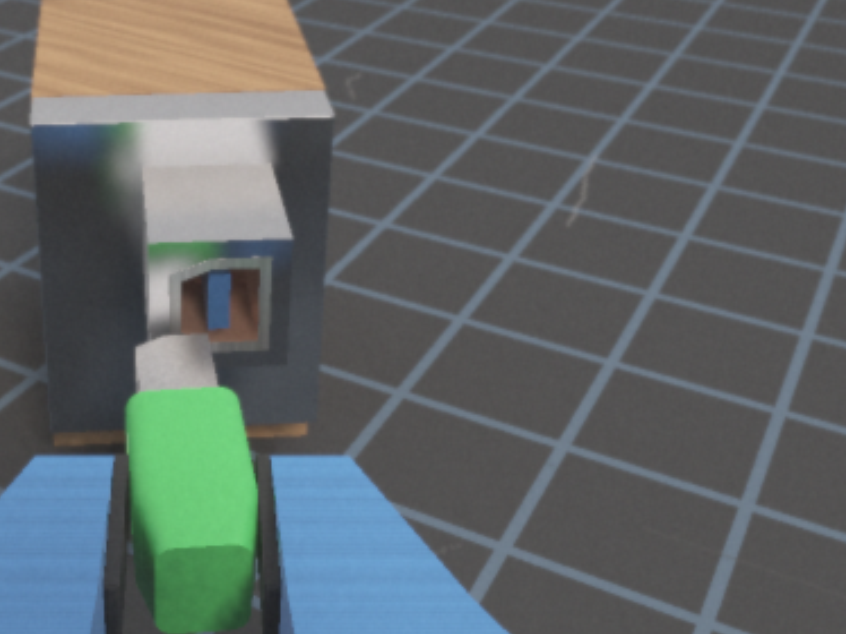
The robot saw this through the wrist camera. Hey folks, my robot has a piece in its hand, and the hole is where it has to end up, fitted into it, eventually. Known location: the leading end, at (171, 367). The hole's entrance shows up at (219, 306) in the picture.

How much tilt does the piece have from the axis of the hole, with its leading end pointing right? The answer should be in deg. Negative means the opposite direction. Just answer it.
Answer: -1
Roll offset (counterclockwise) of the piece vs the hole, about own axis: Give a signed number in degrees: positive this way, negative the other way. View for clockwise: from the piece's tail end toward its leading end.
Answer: 0
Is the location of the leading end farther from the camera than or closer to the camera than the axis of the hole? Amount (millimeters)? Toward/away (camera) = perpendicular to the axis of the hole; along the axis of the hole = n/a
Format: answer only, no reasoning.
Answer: Farther, 5.4 mm
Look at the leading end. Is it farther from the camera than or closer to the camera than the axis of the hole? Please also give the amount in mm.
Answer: Farther, 5.4 mm
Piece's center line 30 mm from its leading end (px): (201, 575)
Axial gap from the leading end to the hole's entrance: 1.7 mm
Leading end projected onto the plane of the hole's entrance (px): (170, 357)
